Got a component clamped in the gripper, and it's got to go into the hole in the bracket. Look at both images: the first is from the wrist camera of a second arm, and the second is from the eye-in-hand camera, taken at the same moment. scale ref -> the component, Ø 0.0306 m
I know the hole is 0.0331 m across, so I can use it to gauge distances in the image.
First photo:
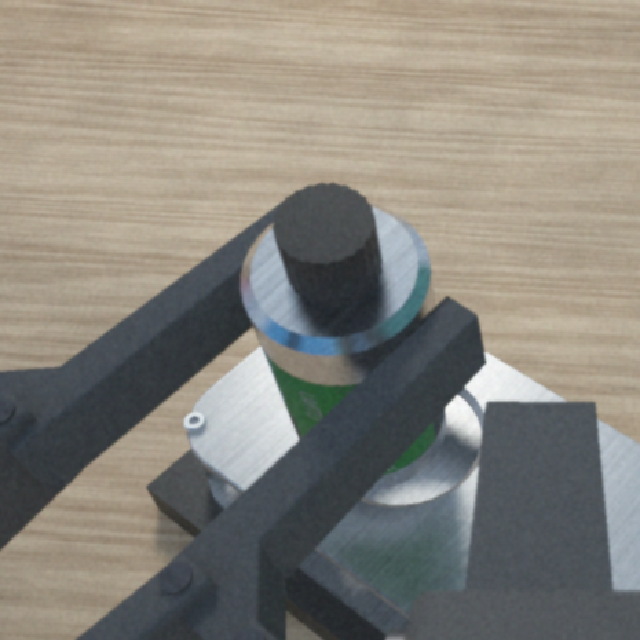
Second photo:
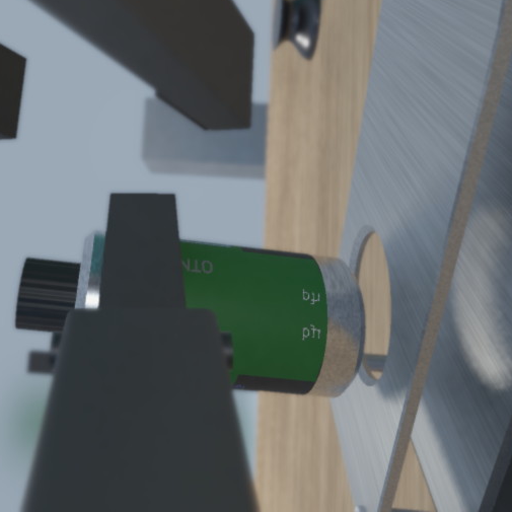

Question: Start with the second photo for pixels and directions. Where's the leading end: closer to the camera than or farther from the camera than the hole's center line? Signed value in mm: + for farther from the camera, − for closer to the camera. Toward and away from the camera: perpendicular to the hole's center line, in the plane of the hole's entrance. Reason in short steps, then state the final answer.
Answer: The second photo: leading end at (339, 326), hole at (365, 303)
The first photo: leading end at (374, 426), hole at (404, 435)
Let g be the gap along the axis, d the offset away from the second photo's camera, and s the offset downward in the second photo
s ≈ 5.5 mm
In the second photo it looks 5.7 mm out along the axis: 0.96 g + 0.26 d = 5.7
In the first photo it looks 3.1 mm out along the axis: 0.58 g + 0.8 d + 0.18 s = 3.1
Solving: g = 6.5 mm, d = -2.1 mm
=> -2.1
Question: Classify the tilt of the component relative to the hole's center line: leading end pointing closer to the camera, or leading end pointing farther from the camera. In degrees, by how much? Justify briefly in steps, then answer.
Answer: If it were straight, the component would be seen about 77° from end-on
It's seen about 67° from end-on
Its back end leans 77 - 67 = 10° closer to the camera, so its leading end points farther from the camera
=> Farther, 10°
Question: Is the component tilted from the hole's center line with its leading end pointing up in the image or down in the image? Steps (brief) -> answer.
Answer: Leading end at (339, 326)
50 mm back along its center line: (120, 302)
If it were straight, that would be at (120, 310)
The difference has a component of 7.8 px up in the image
At about 4.58 px/mm, that's 7.8 / 4.58 = 1.7 mm
Its back end leans asin(1.7 / 50) = 2° that way, so its leading end points down in the image
=> Down
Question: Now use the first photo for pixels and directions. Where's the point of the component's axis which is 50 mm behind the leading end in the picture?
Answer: (342, 298)
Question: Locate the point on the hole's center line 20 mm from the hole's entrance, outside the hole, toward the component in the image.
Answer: (394, 379)
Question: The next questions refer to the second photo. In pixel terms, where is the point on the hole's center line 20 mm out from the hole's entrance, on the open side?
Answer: (278, 296)
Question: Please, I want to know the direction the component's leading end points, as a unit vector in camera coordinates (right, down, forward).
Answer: [0.99, 0.13, 0.09]
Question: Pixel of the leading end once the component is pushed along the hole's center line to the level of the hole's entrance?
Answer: (368, 328)
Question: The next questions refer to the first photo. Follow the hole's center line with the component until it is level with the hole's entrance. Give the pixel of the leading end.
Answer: (378, 443)
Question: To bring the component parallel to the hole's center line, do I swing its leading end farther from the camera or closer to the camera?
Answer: Closer
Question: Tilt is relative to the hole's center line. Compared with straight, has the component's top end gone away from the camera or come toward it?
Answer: Toward
